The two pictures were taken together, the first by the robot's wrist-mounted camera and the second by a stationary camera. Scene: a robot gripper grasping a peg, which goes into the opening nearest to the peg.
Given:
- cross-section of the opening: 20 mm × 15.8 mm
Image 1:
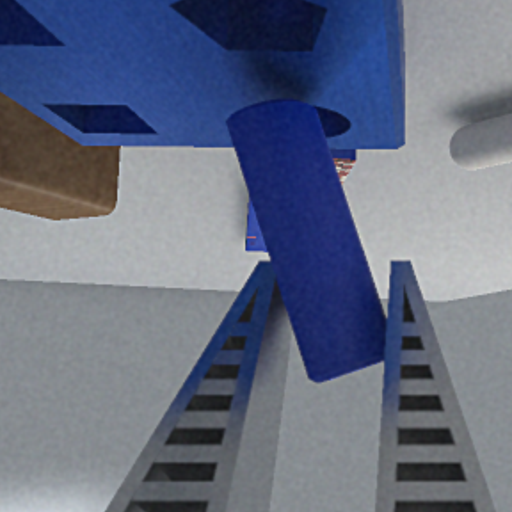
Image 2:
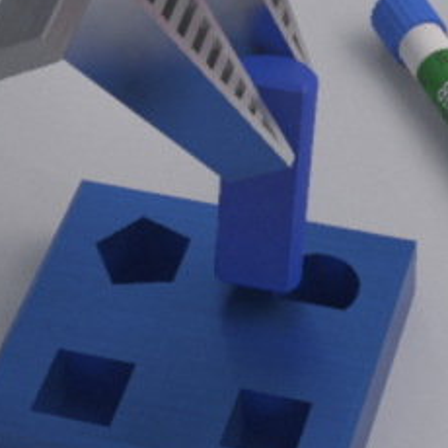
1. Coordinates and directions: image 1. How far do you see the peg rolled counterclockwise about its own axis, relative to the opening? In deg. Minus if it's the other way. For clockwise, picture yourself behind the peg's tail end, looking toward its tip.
2
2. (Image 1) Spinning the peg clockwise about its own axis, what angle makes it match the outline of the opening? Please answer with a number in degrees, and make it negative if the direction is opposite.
2
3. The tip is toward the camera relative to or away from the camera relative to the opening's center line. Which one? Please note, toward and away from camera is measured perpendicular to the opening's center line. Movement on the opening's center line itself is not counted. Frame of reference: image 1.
Toward
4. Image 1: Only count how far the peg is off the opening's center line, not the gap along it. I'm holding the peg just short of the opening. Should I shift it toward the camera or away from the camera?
I should shift it away from the camera.
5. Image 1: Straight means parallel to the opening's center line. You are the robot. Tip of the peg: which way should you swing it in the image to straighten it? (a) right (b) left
a
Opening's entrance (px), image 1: (303, 122)
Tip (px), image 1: (265, 120)
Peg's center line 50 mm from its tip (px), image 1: (347, 371)
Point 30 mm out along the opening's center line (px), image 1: (298, 264)
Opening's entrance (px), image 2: (316, 285)
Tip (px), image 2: (257, 278)
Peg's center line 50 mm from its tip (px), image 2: (272, 73)
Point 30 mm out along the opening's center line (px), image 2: (313, 192)
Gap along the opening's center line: 4 mm
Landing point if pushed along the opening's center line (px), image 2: (258, 291)
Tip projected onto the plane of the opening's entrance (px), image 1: (266, 98)
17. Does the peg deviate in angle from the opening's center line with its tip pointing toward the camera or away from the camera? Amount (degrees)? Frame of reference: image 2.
Toward, 18°
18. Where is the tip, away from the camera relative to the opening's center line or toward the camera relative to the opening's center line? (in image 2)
Toward
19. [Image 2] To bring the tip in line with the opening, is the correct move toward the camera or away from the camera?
Away
